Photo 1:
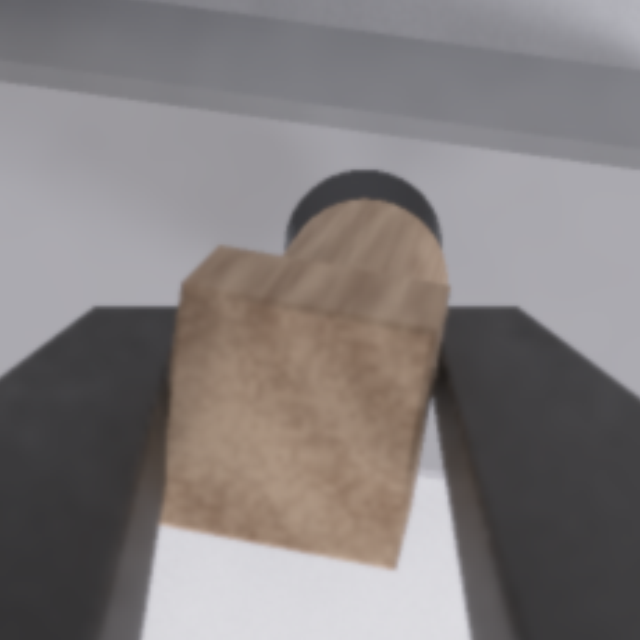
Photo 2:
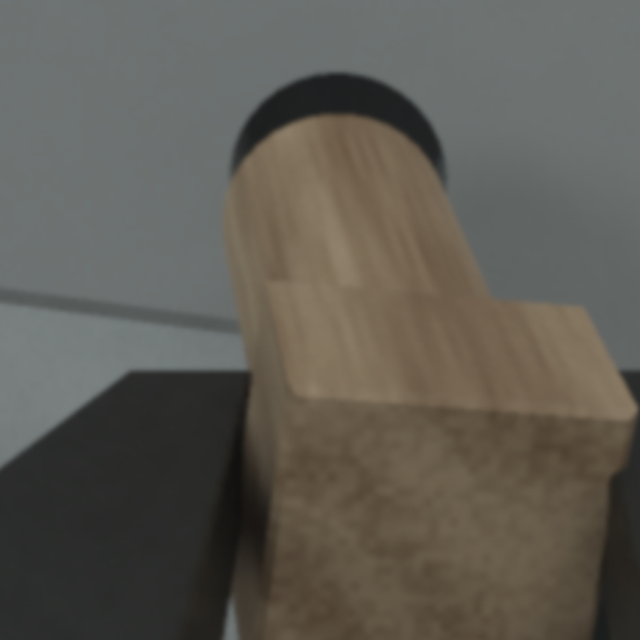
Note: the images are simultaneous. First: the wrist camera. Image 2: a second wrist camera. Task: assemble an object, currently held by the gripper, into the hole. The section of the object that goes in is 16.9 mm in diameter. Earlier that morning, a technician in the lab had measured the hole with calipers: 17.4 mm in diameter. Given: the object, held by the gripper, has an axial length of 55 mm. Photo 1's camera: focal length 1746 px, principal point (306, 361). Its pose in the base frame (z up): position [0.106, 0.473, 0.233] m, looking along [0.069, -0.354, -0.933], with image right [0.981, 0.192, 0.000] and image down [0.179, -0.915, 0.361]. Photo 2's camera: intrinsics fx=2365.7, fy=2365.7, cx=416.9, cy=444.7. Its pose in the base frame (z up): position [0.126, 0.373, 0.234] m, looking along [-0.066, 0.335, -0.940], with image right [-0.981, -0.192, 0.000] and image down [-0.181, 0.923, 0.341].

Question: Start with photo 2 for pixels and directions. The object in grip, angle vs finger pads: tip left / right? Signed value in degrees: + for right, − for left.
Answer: -8
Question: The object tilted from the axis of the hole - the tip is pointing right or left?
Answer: Left
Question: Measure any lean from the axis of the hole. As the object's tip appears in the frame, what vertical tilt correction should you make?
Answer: Tip tilted down
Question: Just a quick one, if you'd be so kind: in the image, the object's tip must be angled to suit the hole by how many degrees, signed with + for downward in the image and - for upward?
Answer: +6°
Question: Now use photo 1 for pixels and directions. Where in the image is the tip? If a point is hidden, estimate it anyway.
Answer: (368, 276)
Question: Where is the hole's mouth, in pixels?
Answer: (363, 246)
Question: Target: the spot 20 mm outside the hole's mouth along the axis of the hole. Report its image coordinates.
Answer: (369, 306)
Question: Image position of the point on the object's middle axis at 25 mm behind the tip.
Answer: (338, 334)
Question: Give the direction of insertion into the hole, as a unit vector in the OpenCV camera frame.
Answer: [0.00, -0.36, 0.93]
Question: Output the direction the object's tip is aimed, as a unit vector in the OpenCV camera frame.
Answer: [0.14, -0.26, 0.96]
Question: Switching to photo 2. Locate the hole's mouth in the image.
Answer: (338, 180)
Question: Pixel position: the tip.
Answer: (331, 213)
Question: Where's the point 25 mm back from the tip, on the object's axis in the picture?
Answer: (372, 344)
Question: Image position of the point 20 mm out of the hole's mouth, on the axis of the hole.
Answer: (329, 246)
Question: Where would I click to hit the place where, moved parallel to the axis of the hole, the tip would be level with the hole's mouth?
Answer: (336, 180)
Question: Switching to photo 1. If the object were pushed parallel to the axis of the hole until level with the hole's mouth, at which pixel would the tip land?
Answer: (365, 246)
